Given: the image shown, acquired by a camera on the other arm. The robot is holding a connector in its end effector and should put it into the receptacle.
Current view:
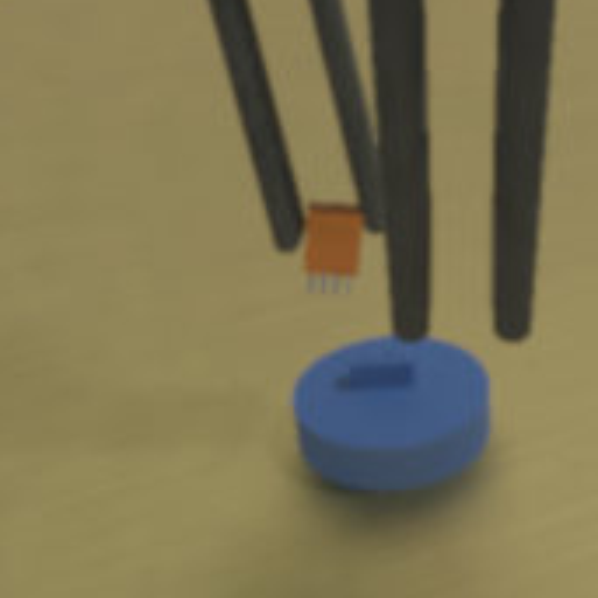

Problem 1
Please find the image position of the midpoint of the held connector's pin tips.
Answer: x=329, y=293
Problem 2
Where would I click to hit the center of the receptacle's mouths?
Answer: x=381, y=356
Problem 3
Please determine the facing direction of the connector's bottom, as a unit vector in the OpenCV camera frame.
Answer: [-0.13, 0.80, 0.59]
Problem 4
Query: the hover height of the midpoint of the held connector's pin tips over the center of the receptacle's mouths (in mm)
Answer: 11.8
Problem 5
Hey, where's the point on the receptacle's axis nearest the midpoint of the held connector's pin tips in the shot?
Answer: x=377, y=308
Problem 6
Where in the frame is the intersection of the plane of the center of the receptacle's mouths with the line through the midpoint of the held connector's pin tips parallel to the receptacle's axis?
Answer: x=334, y=341
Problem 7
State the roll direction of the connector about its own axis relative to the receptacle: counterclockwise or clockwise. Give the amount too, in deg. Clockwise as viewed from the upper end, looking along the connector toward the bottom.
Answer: Unclear from this view: somewhere between 16.0° clockwise and 22.0° counterclockwise. A closer look or another angle would help.
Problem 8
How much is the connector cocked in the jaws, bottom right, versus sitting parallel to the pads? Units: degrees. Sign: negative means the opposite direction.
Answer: -17.5
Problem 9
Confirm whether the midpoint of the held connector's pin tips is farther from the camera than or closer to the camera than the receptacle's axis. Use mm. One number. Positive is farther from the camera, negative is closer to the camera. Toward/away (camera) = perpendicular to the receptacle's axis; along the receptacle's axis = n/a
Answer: +8.2
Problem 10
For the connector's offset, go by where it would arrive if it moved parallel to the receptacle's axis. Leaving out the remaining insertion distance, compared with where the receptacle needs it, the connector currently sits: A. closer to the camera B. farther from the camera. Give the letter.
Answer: B
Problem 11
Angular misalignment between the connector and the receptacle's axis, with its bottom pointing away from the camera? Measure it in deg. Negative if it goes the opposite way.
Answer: +10.3
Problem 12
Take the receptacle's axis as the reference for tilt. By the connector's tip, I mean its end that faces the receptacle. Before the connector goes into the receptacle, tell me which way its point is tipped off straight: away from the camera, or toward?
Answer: Away
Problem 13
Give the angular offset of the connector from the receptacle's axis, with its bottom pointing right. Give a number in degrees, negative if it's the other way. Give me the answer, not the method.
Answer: -8.5
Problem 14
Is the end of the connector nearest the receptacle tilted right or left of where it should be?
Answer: left
